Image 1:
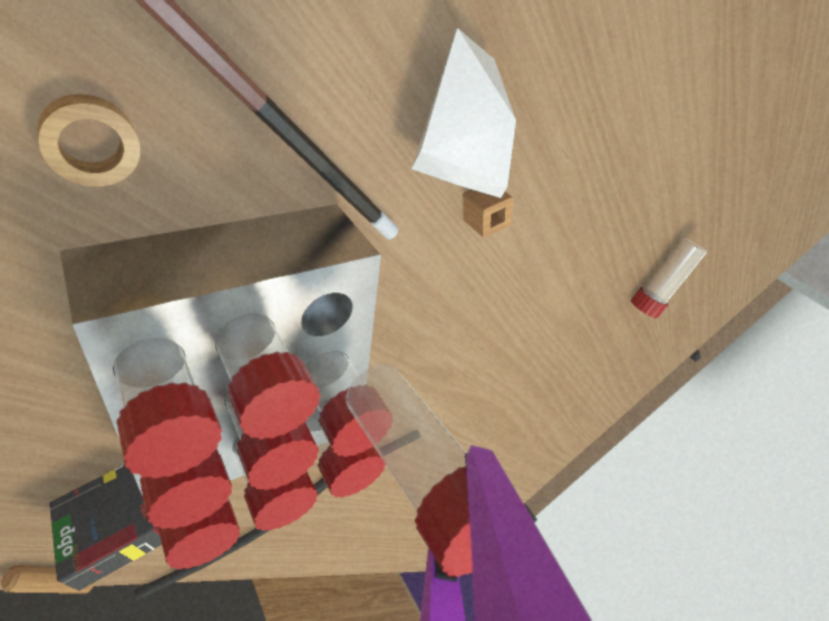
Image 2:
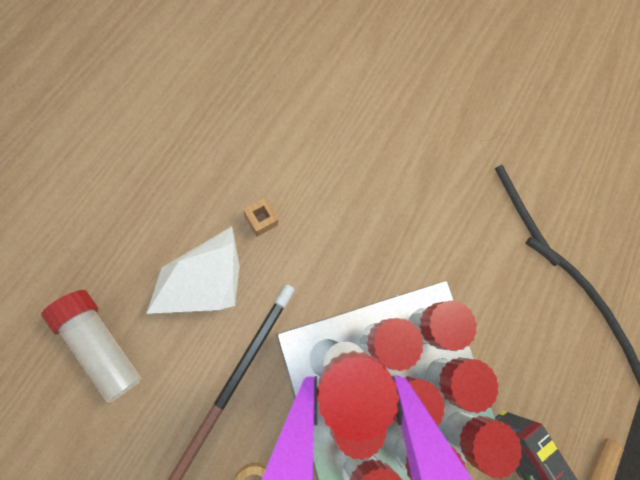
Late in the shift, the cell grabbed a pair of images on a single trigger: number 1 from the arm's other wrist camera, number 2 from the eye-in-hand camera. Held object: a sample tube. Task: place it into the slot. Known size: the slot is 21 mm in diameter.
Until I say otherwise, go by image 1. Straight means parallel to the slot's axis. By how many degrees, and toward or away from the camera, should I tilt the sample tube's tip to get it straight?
10 degrees, toward the camera.
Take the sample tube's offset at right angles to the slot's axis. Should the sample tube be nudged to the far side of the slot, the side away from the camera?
No
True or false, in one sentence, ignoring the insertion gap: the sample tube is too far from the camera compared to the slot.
True, it is too far from the camera.
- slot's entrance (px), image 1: (327,315)
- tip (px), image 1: (373,388)
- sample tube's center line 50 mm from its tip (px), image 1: (457,501)
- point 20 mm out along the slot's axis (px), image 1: (350,350)
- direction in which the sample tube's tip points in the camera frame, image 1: [-0.50, -0.48, 0.72]
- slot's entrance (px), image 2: (327,358)
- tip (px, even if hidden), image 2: (345,363)
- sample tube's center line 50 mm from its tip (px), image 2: (354,389)
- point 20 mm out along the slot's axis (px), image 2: (334,361)
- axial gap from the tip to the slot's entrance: 37 mm
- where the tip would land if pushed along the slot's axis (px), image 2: (330,357)
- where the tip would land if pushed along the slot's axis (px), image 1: (327,318)
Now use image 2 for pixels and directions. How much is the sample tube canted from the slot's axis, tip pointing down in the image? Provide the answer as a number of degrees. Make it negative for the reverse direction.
-5
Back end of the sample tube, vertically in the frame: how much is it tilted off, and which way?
5°, down
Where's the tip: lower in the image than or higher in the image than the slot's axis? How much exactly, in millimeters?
0 mm
